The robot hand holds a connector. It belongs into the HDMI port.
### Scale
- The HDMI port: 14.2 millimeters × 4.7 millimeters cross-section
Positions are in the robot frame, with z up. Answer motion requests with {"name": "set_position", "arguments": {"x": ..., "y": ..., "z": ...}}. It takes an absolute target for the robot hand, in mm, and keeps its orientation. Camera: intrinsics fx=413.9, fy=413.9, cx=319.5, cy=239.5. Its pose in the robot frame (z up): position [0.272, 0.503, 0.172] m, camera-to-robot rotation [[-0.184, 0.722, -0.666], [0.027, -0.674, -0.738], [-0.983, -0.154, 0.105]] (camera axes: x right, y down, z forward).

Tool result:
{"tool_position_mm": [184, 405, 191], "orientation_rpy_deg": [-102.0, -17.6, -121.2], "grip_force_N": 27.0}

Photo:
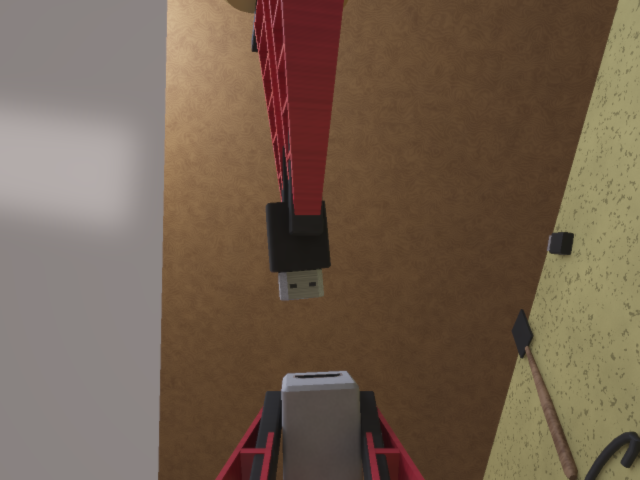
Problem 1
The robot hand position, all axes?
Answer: [184, 405, 191]
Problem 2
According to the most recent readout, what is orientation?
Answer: [-102.0, -17.6, -121.2]
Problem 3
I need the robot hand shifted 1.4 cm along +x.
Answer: {"name": "set_position", "arguments": {"x": 198, "y": 405, "z": 191}}
